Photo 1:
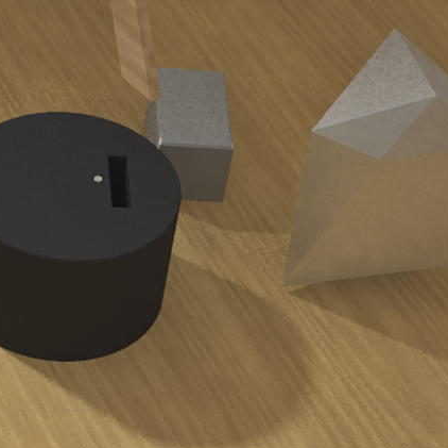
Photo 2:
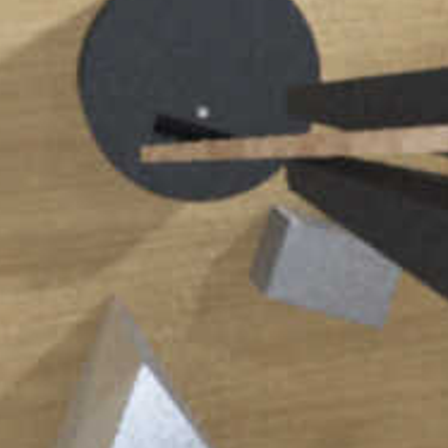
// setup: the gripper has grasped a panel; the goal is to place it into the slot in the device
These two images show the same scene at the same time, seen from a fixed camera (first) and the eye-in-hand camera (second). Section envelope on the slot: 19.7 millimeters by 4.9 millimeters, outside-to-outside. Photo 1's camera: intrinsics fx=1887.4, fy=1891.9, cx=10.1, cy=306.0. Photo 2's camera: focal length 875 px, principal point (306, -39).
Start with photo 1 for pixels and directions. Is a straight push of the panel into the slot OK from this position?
No. Swing the panel's rear end 16.0° to the right and 12.1° nearer to the camera, pivoting on its tip. Twist it 19.1° clockwise, as seen from its rear end. Move the panel 0.0017 m to the left and 0.0080 m further from the camera. Then slide it straight in.
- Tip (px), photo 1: (141, 87)
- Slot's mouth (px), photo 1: (119, 180)
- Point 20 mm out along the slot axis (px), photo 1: (129, 119)
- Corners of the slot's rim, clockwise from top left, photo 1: (108, 155), (127, 156), (132, 207), (112, 206)
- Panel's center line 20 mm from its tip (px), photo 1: (129, 10)
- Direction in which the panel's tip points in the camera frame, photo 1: [0.17, 0.84, 0.51]
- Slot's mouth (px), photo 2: (194, 135)
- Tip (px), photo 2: (183, 151)
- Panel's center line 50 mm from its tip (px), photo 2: (333, 142)
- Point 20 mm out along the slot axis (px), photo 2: (209, 147)
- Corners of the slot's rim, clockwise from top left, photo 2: (158, 113), (237, 137), (230, 157), (151, 133)
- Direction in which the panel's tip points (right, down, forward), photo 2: [-0.55, 0.20, 0.81]
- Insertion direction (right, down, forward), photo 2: [-0.28, 0.06, 0.96]
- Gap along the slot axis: 0.0365 m
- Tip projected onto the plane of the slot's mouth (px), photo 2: (161, 127)
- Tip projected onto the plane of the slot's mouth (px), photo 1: (123, 202)
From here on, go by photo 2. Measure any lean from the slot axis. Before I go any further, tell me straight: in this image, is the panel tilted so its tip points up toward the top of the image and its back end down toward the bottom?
No
